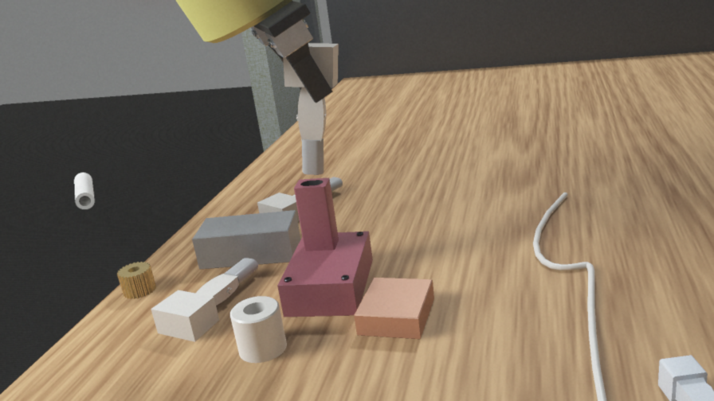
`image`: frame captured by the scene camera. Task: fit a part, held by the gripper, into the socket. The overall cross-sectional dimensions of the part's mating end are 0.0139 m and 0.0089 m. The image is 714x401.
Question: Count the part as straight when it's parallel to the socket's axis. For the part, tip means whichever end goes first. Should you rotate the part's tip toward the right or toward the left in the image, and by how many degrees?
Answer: Toward the right, 8°
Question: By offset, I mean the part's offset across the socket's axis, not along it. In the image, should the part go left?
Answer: Yes
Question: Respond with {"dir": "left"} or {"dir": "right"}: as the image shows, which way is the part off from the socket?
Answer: {"dir": "right"}
